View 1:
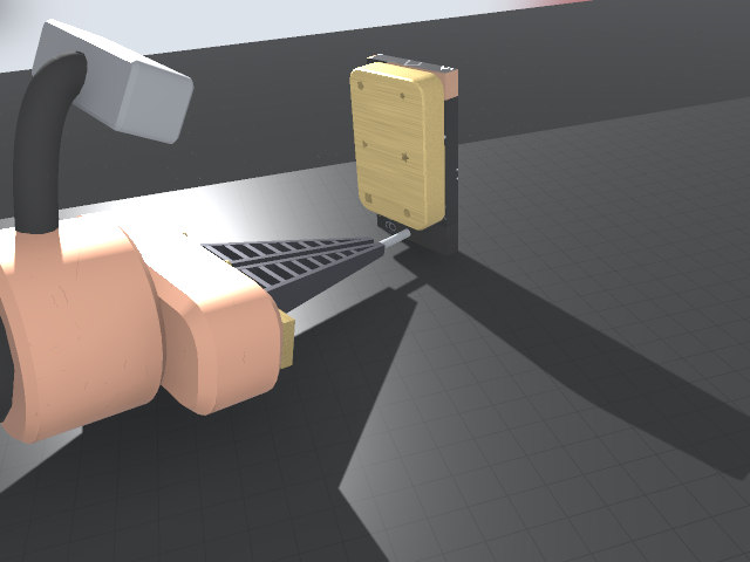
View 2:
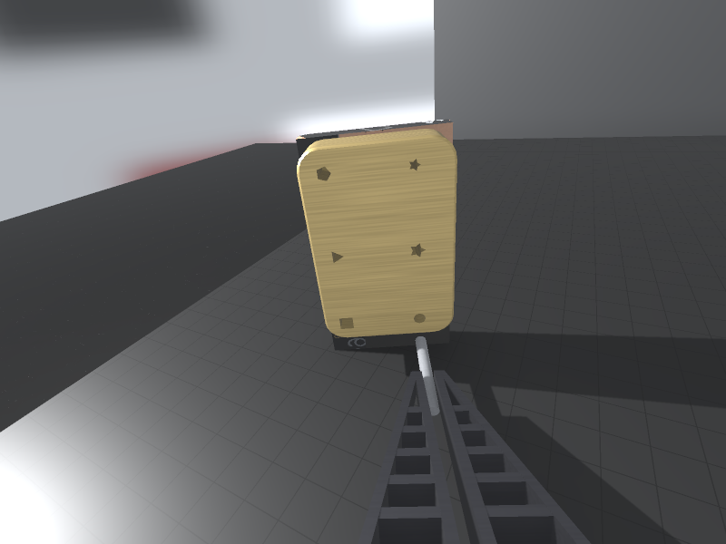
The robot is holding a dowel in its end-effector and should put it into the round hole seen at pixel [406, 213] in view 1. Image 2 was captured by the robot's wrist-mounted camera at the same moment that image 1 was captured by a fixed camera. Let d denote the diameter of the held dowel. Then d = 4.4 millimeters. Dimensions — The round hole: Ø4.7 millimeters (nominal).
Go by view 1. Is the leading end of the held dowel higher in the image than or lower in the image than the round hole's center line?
Lower

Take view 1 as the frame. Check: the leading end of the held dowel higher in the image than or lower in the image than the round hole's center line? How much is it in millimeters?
Lower, 9.4 mm

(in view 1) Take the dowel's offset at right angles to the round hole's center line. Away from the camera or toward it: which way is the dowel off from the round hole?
away

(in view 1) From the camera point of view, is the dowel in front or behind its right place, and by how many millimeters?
Behind, 6.5 mm

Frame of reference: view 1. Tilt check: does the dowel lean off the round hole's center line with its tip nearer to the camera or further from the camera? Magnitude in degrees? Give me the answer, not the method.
0.0°

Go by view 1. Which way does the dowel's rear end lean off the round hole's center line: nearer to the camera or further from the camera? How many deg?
0.0°
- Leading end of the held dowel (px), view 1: (407, 232)
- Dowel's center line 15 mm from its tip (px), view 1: (387, 242)
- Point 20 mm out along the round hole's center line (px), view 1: (379, 226)
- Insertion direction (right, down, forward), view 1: [0.74, -0.39, 0.55]
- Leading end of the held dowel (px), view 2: (420, 340)
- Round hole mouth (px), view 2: (419, 318)
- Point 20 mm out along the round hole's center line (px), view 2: (426, 351)
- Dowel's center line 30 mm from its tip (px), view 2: (430, 396)
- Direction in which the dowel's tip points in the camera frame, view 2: [0.02, -0.49, 0.87]
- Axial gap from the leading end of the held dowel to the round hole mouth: 0.1 mm
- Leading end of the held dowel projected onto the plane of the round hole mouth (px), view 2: (420, 340)
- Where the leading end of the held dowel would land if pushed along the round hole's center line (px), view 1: (407, 232)
